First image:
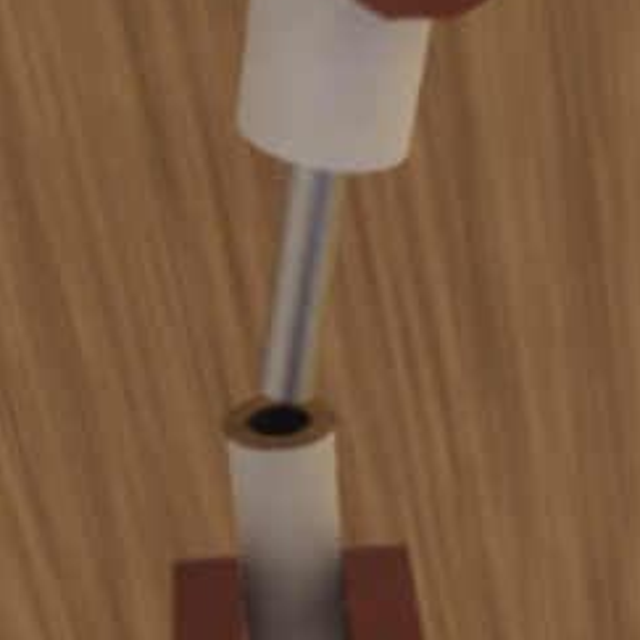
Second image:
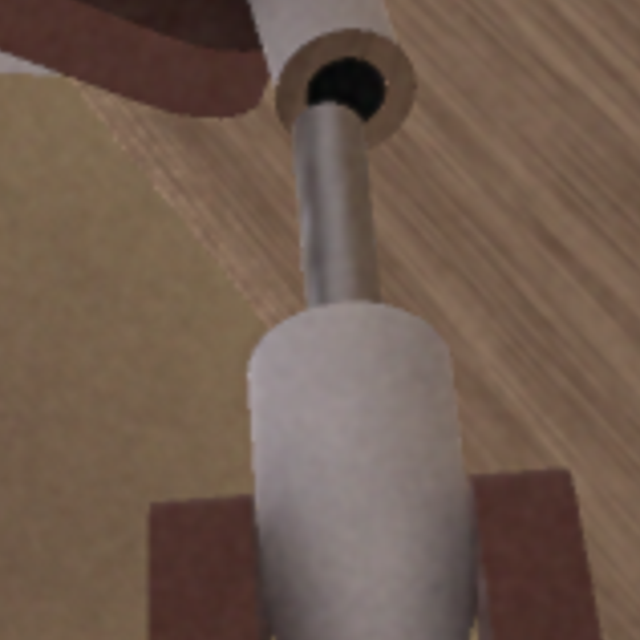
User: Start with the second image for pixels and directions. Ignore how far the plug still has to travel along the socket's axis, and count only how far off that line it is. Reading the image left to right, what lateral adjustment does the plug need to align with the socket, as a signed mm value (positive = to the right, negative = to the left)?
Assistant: +1.5 mm
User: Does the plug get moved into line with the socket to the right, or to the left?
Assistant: right
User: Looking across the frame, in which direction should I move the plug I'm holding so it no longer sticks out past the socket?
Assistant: To the right.
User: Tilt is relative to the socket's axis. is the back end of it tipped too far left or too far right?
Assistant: left
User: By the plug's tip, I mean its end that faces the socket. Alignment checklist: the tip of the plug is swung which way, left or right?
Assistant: right
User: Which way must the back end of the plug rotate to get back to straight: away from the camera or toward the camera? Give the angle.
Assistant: Toward the camera, 8°
